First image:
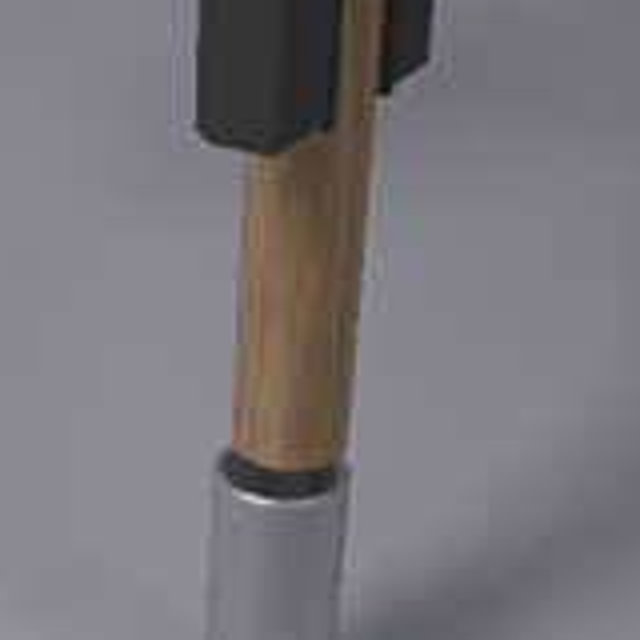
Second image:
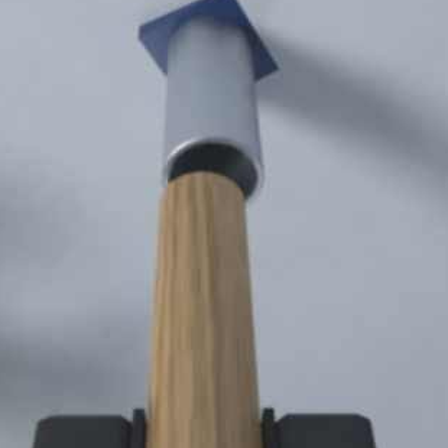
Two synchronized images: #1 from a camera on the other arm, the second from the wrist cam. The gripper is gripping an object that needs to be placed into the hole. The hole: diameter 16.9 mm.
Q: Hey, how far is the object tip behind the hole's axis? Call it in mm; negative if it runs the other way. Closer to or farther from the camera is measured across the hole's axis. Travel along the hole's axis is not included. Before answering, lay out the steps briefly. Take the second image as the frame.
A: The second image: tip at (202, 206), hole at (212, 179)
The first image: tip at (289, 440), hole at (281, 466)
Let g be the gap along the axis, d the offset away from the second image's camera, and s the offset to the right in the second image
s ≈ -2.2 mm
In the second image it looks 5.1 mm out along the axis: 0.61 g + 0.79 d + 0.01 s = 5.1
In the first image it looks 3.8 mm out along the axis: 0.86 g - 0.21 d + 0.46 s = 3.8
Solving: g = 6.0 mm, d = 1.8 mm
Final answer: 1.8
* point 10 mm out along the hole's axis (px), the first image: (285, 406)
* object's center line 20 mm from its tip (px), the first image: (297, 312)
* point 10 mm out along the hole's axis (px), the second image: (213, 212)
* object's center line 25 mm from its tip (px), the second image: (202, 301)
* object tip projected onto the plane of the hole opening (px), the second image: (202, 187)
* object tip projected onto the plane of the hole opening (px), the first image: (287, 476)

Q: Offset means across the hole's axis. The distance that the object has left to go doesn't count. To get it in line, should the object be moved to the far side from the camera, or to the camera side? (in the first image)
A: To the far side from the camera, 2.7 mm.

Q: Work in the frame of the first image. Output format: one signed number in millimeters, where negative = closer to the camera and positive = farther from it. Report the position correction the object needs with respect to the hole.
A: 2.7
